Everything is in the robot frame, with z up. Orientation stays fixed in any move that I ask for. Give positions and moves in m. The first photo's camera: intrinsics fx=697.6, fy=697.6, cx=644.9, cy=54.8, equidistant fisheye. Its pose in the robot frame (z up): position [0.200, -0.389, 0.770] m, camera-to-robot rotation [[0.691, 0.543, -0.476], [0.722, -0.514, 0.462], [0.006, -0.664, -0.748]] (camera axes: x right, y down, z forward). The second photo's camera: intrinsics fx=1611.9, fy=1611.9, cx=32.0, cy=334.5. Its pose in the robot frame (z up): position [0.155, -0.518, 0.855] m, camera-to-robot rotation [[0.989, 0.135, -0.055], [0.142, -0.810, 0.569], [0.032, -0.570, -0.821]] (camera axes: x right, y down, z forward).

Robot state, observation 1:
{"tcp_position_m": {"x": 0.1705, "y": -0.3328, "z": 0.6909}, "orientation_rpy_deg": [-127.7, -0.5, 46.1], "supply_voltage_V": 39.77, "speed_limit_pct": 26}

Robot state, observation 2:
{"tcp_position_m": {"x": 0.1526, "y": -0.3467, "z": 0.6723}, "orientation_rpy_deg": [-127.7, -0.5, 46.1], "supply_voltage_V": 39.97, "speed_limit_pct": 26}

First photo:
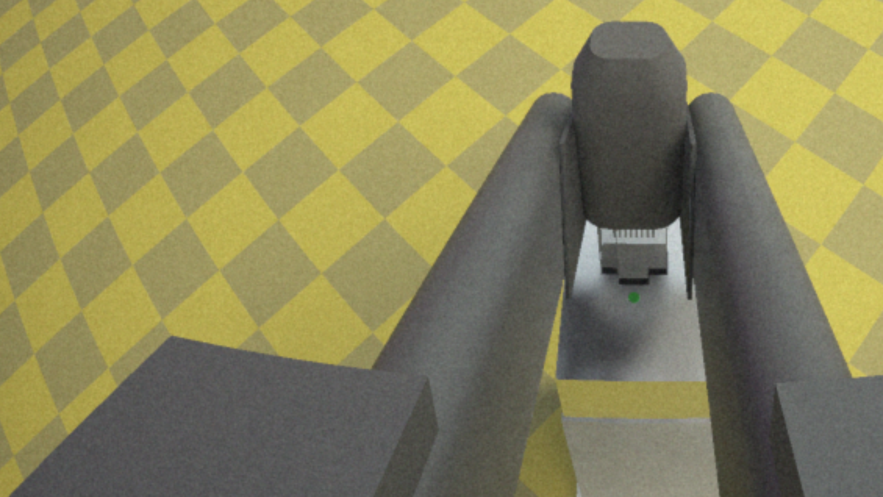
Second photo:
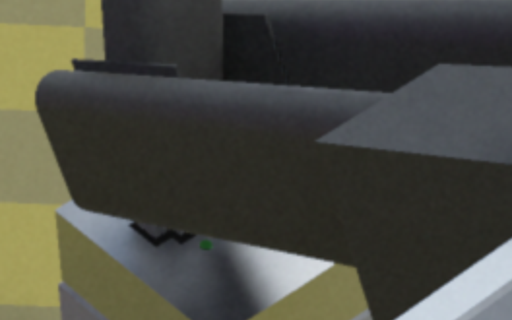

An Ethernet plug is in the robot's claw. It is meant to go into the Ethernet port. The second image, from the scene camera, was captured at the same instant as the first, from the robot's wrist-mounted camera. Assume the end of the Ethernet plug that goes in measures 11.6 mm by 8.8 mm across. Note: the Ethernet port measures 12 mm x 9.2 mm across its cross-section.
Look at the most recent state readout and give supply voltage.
39.97 V

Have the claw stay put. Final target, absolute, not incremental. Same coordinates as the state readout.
{"x": 0.1526, "y": -0.3467, "z": 0.6723}
